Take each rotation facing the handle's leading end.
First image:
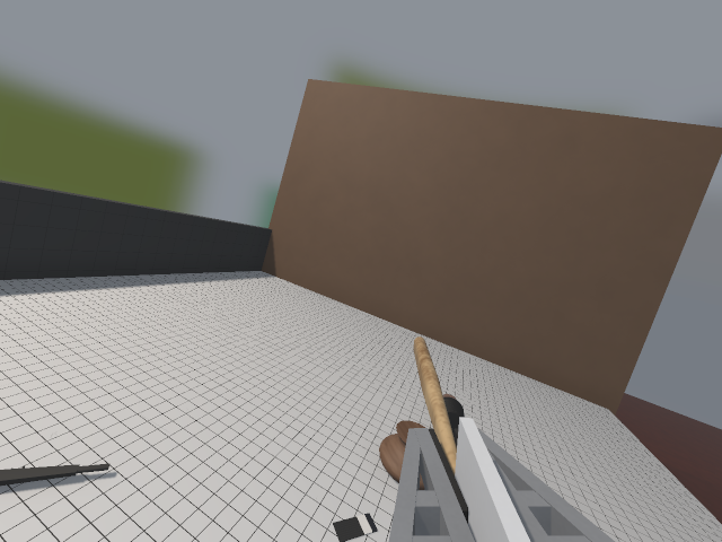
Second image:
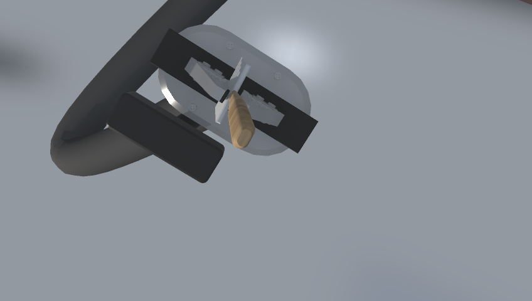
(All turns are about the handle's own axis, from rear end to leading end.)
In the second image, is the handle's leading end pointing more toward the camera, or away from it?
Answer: toward
